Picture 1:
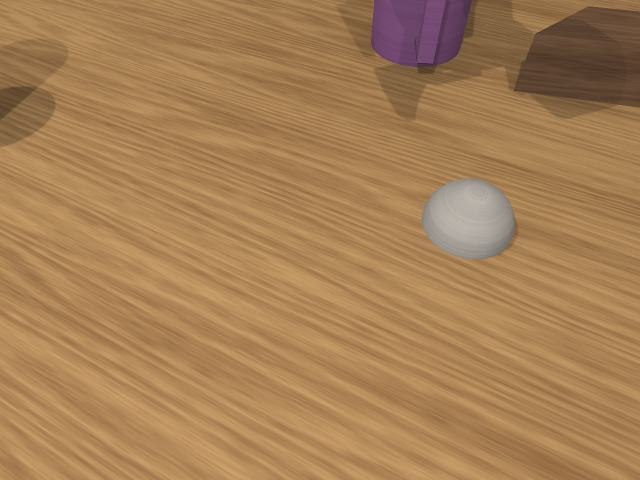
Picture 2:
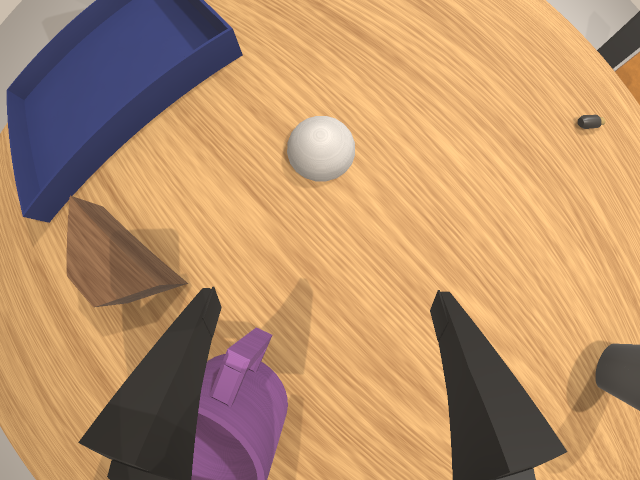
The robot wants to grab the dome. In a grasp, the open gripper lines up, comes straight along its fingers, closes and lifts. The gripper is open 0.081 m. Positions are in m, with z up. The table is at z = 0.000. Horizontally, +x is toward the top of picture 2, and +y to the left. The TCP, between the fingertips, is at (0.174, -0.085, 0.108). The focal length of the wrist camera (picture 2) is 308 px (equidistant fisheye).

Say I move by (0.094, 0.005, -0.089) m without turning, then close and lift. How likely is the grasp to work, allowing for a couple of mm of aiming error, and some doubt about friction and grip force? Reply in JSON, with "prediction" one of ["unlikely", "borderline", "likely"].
{"prediction": "unlikely"}

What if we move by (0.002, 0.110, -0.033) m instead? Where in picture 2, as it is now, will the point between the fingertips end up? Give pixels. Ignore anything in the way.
(126, 283)

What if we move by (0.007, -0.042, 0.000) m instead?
(438, 280)
